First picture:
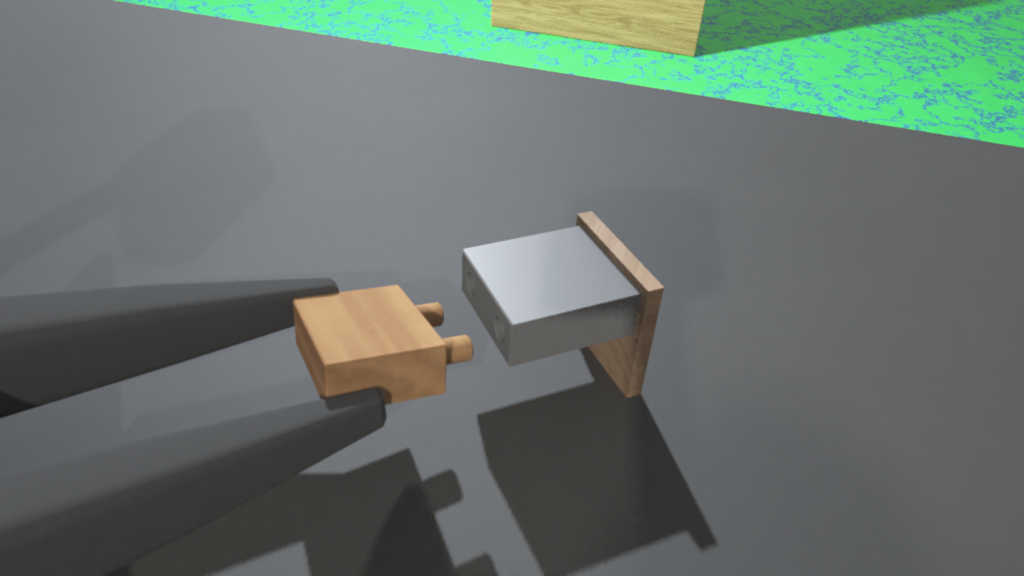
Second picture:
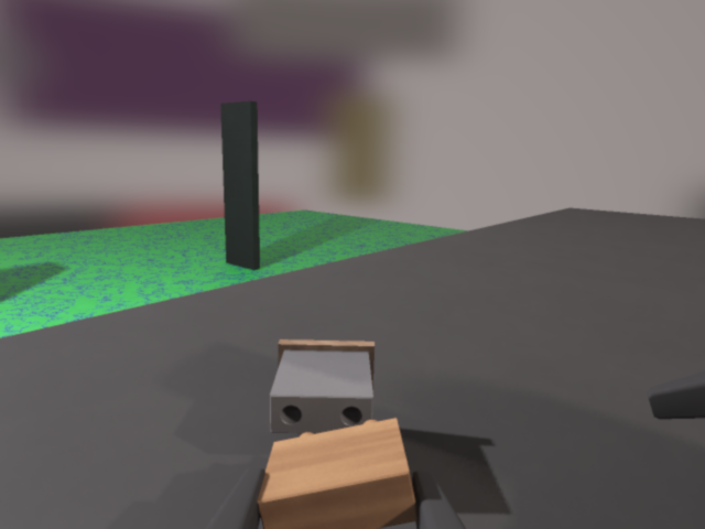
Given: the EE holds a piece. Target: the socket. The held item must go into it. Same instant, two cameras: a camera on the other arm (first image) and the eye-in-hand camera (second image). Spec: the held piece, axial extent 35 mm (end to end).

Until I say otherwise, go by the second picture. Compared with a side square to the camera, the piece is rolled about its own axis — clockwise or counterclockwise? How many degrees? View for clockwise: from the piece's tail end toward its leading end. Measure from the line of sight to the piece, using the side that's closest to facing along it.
Counterclockwise, 12.9°
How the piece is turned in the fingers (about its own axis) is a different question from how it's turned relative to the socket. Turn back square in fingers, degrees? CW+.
+12.9°
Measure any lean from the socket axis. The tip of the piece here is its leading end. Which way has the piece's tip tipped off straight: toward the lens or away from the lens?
Away from the lens, by 5.6°.
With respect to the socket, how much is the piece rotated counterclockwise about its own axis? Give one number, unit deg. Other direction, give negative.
12.9
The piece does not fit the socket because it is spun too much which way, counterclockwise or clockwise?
counterclockwise
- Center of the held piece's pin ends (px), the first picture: (454, 330)
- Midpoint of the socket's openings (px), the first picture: (484, 306)
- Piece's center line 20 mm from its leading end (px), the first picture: (375, 342)
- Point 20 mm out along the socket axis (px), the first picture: (409, 323)
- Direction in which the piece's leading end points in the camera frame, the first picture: [0.90, -0.13, 0.41]
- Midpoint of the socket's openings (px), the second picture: (321, 415)
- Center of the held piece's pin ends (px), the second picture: (340, 434)
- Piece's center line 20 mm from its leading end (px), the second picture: (339, 472)
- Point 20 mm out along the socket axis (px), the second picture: (317, 454)
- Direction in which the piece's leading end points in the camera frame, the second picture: [-0.02, -0.13, 0.99]
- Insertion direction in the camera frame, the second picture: [-0.01, -0.22, 0.97]
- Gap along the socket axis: 10.5 mm
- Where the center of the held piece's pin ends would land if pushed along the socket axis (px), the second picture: (340, 415)
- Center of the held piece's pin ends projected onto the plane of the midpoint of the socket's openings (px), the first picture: (493, 320)
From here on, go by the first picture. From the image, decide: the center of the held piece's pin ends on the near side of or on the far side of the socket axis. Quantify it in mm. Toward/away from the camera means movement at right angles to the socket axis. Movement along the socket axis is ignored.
Near side, 4.6 mm
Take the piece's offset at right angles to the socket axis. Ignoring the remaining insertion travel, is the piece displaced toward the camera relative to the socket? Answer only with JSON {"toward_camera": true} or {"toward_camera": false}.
{"toward_camera": true}
